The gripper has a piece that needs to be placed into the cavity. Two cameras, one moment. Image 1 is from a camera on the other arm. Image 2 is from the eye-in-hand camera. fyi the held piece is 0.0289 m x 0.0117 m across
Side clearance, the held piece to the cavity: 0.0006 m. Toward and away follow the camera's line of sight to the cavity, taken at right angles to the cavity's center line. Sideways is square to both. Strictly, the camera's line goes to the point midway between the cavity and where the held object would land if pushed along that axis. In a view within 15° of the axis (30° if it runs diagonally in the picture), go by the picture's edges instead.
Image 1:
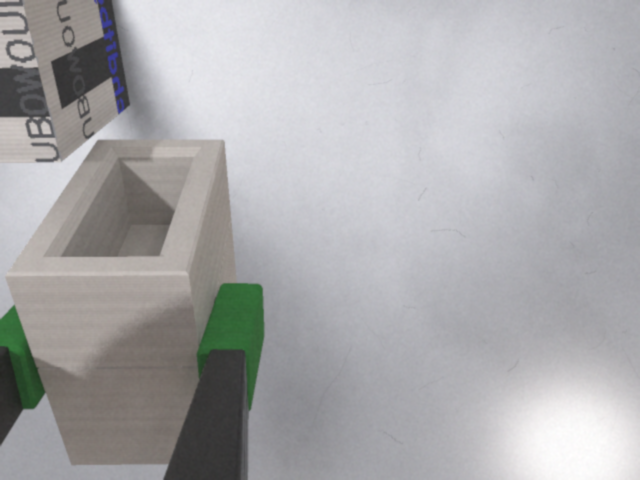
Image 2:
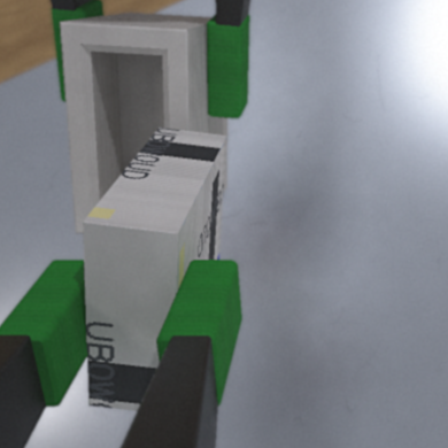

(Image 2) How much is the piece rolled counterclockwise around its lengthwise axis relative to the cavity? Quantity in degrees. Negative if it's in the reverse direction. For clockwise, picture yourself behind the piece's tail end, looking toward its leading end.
-4
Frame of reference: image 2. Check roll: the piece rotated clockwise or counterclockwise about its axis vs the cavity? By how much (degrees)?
clockwise, 4°
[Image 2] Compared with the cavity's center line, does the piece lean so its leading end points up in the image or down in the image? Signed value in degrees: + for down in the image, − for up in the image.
-6
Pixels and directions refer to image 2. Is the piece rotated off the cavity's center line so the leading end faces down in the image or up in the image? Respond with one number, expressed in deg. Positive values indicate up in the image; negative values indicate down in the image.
6
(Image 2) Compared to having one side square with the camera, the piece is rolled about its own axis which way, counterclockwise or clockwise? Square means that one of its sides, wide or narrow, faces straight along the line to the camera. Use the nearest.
counterclockwise
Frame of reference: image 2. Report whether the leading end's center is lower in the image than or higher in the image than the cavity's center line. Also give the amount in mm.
lower, 12 mm
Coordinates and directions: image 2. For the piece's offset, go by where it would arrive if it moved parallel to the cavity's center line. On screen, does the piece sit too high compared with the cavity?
No
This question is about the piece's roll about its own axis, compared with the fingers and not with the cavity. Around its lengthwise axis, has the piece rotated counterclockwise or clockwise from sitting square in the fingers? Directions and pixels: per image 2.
clockwise
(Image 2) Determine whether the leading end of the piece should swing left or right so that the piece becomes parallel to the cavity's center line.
right
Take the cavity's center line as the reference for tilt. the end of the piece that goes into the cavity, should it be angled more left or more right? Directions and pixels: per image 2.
right
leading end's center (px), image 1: (64, 130)
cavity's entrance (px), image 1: (134, 193)
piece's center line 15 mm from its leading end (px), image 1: (41, 33)
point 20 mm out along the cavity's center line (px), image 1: (109, 61)
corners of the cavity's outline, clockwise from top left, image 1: (116, 150), (192, 150), (157, 250), (56, 251)
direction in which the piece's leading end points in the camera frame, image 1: [0.03, 0.88, 0.47]
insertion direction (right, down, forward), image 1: [-0.01, 0.83, 0.56]
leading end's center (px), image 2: (190, 207)
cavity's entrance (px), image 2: (127, 137)
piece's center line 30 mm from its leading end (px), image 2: (146, 292)
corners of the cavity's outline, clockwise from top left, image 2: (88, 51), (160, 56), (164, 216), (97, 212)
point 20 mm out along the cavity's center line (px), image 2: (86, 164)
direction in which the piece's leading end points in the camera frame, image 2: [0.02, -0.42, 0.91]
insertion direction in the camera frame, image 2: [0.05, -0.33, 0.94]
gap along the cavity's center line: 5 mm
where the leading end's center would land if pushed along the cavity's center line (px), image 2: (197, 198)
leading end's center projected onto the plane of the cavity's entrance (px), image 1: (71, 161)
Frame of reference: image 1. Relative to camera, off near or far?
Far
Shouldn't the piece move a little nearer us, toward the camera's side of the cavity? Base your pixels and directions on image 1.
Yes
